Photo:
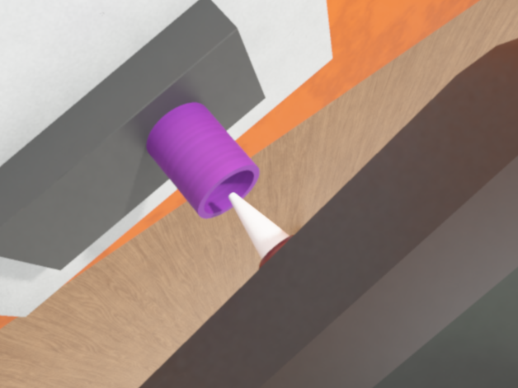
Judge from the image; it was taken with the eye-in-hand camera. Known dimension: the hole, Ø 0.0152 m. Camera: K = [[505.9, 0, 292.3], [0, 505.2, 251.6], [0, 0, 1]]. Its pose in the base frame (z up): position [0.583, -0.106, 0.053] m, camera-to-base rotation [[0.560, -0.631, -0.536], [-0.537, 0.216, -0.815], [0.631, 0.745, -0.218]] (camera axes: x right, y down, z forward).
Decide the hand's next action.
It's lined up and straight, so slide it straight in.
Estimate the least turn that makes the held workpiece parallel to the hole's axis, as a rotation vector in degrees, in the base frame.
[0, 0, 0]
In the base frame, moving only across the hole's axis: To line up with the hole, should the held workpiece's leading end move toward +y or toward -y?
-y
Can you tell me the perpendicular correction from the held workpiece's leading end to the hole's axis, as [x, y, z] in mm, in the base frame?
[-0.5, -0.8, 0.0]
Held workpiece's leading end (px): (231, 195)
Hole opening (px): (229, 192)
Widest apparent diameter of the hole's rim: 62 px
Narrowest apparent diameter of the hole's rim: 24 px
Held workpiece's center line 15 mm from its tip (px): (269, 240)
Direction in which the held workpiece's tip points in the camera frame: [-0.63, -0.74, 0.22]
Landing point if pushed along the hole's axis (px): (228, 191)
